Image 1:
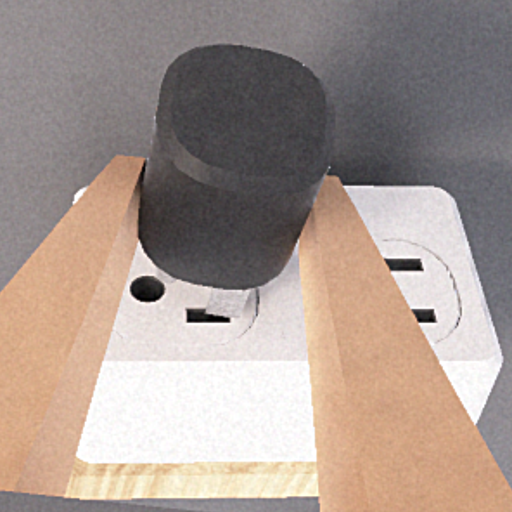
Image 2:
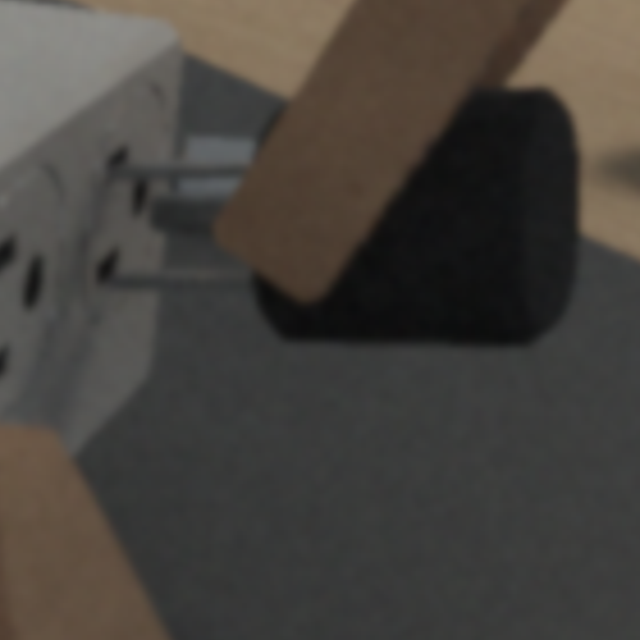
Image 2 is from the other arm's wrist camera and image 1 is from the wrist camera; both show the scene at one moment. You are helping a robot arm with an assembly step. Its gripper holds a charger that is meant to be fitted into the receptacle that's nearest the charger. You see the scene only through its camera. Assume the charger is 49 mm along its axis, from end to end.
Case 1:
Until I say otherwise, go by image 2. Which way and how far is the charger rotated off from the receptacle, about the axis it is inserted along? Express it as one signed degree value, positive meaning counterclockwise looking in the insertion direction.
-7°

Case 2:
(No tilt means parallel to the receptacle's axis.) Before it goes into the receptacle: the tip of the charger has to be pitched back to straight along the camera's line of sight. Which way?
Toward the lens

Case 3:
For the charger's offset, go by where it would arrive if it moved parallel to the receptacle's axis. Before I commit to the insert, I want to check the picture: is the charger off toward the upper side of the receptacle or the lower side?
It's off toward the lower side in the picture.

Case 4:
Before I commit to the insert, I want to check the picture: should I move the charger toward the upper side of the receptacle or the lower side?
Move it toward the upper side in the picture.

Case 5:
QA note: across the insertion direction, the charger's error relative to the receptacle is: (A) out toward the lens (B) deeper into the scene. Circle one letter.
A

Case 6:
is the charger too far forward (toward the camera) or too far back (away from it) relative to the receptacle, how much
too far forward, 3 mm

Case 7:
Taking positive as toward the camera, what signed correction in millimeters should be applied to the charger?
-3 mm

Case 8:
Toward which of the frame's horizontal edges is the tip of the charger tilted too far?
Toward the bottom edge

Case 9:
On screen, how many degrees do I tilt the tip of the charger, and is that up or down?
9°, up

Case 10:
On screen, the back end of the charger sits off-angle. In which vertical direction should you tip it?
Down
